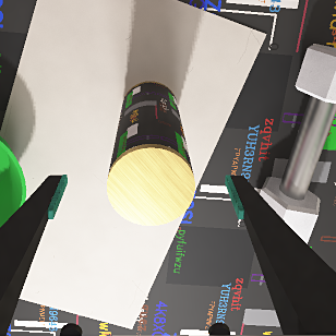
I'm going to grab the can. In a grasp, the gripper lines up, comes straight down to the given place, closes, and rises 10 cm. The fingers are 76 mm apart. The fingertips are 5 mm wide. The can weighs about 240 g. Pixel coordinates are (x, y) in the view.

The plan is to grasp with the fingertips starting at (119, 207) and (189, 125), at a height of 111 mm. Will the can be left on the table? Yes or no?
No
